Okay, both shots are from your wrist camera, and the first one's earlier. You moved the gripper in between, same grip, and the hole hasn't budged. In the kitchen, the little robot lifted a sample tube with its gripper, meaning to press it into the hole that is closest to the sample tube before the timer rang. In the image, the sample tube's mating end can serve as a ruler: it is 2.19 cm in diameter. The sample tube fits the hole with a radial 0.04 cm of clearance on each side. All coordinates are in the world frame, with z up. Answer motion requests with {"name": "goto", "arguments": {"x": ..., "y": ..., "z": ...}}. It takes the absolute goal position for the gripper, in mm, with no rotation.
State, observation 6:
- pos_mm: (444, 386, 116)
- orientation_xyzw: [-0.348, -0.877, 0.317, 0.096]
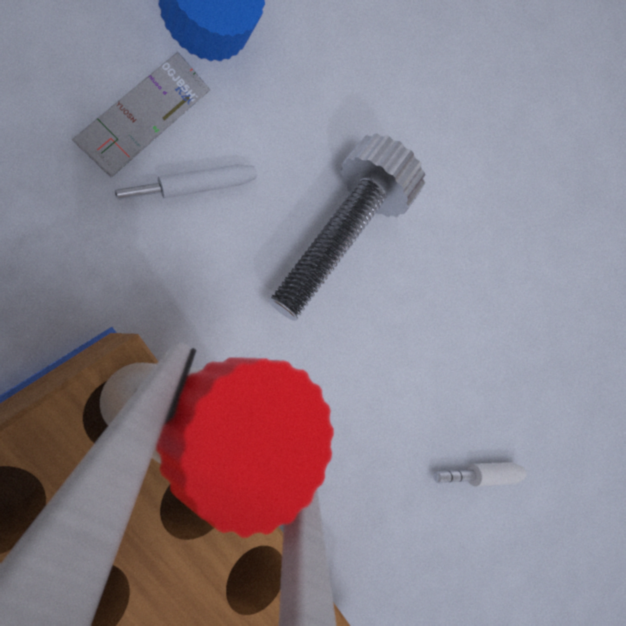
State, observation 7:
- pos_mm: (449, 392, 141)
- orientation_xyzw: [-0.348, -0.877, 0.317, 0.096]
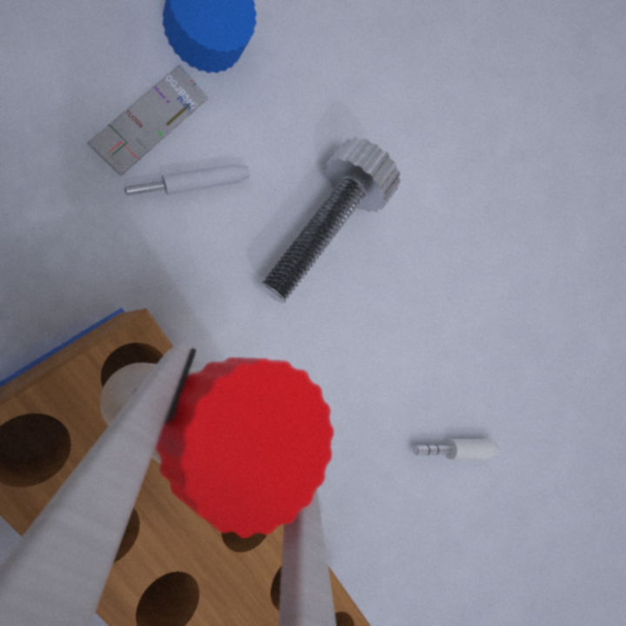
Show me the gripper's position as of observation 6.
(444, 386, 116)
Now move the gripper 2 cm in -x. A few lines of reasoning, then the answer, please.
Now at (449, 392, 141)
Move by (-20, 0, 0)
x: 449 - 20 = 429
y: 392 + 0 = 392
z: 141 + 0 = 141
Final answer: {"name": "goto", "arguments": {"x": 429, "y": 392, "z": 141}}
